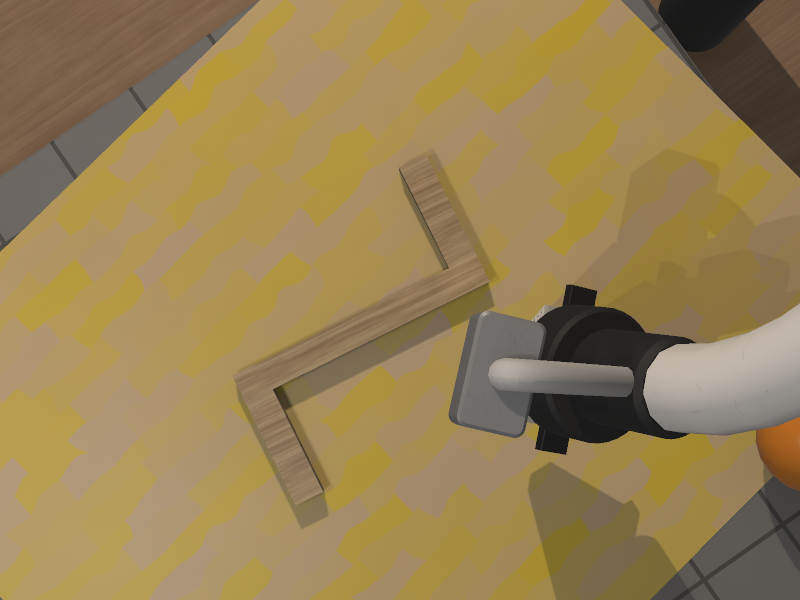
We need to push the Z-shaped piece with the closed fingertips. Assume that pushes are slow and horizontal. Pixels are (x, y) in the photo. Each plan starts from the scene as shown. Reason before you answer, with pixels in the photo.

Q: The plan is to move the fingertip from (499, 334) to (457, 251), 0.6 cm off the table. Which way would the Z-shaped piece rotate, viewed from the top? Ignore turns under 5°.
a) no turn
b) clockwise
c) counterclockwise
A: Center of mass: (361, 328)
Looking along the push, its line passes 7.1 cm right of the center of mass.
Pushing on the right turns it counterclockwise.
Answer: c

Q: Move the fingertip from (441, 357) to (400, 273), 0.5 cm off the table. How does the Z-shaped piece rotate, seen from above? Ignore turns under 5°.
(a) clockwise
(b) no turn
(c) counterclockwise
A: Center of mass: (361, 328)
Looking along the push, its line passes 3.5 cm right of the center of mass.
Pushing on the right turns it counterclockwise.
Answer: c

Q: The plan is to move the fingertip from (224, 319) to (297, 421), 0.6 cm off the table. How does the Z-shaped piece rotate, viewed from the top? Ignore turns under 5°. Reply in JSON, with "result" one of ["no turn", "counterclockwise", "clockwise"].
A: Center of mass: (361, 328)
Looking along the push, its line passes 6.2 cm right of the center of mass.
Pushing on the right turns it counterclockwise.
Answer: {"result": "counterclockwise"}

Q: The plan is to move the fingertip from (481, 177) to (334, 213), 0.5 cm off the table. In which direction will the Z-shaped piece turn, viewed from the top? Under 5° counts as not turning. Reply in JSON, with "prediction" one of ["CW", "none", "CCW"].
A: Center of mass: (361, 328)
Looking along the push, its line passes 7.0 cm right of the center of mass.
Pushing on the right turns it counterclockwise.
Answer: {"prediction": "CCW"}

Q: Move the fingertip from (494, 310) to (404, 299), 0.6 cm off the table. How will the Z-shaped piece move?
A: Center of mass: (361, 328)
Looking along the push, its line passes 2.0 cm right of the center of mass.
Pushing on the right turns it counterclockwise.
Answer: It slides, and turns counterclockwise by about 10° (seen from above).
